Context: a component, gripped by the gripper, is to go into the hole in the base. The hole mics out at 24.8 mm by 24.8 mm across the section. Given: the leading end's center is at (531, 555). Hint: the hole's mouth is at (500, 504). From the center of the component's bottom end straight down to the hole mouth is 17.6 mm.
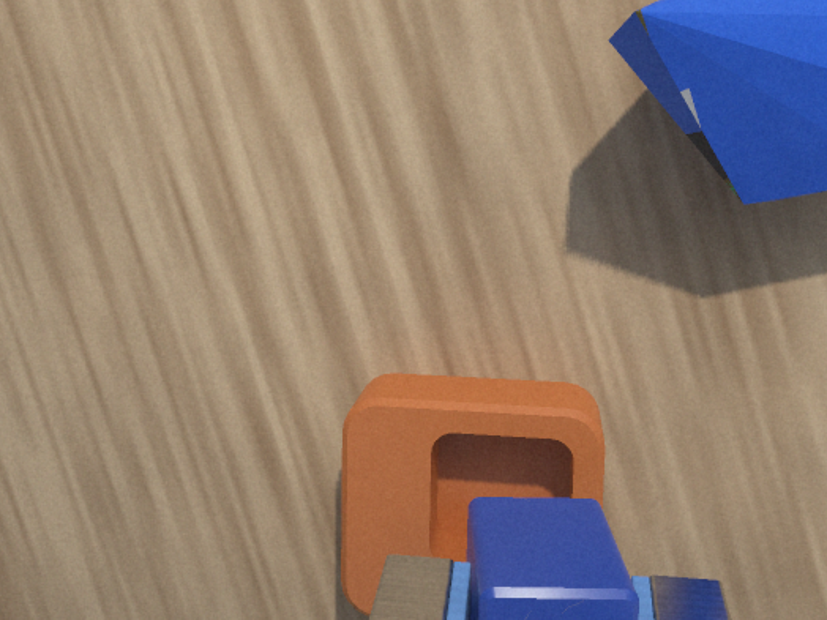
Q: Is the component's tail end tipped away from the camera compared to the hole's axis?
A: Yes

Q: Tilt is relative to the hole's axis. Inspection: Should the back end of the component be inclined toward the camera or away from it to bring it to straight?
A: The back end should be inclined 4° toward the camera.

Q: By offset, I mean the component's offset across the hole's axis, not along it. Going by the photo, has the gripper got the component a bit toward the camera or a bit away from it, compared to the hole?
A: A bit away from the camera, 0.8 mm.

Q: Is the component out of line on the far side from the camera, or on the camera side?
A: On the far side from the camera, 0.8 mm.
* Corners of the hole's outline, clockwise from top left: (431, 431), (574, 440), (569, 576), (428, 565)
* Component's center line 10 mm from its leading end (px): (540, 590)
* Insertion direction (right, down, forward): [0.15, -0.13, 0.98]
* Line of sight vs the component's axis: 30 degrees
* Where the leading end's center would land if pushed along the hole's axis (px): (533, 511)
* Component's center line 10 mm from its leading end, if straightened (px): (530, 585)
